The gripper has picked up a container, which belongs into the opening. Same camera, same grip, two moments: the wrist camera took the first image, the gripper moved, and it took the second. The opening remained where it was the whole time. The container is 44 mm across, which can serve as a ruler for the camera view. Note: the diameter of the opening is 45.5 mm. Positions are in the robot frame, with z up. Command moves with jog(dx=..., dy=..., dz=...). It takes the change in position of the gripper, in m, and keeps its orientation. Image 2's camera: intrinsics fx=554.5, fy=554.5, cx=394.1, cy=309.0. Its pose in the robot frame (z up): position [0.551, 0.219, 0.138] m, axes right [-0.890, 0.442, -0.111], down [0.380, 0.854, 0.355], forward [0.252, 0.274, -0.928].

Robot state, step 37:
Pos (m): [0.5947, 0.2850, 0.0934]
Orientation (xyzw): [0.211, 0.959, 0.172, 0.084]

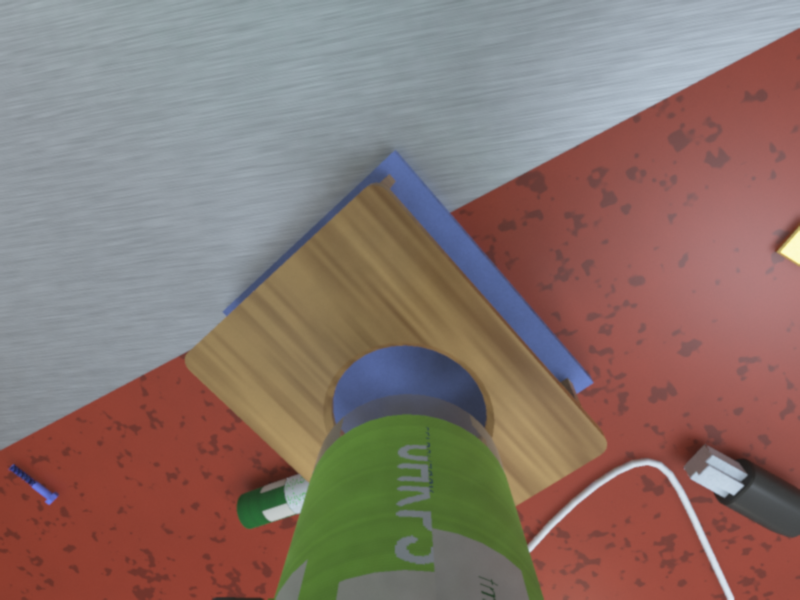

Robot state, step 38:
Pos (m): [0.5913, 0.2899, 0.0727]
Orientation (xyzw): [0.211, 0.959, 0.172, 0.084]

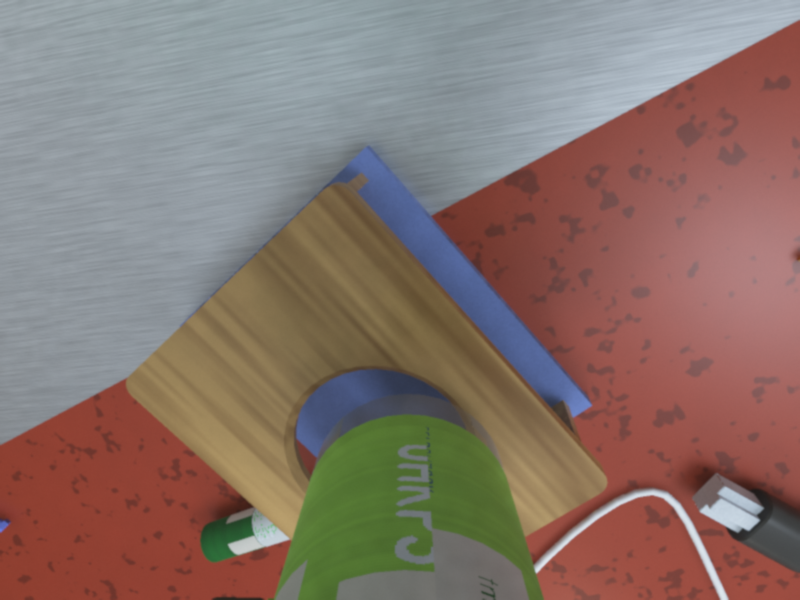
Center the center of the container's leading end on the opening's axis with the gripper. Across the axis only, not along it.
jog(dx=0.0073, dy=-0.0035, dz=0.0000)

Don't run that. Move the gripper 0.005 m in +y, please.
jog(dx=0.0000, dy=0.0050, dz=0.0000)

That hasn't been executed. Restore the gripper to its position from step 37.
jog(dx=0.0034, dy=-0.0049, dz=0.0207)
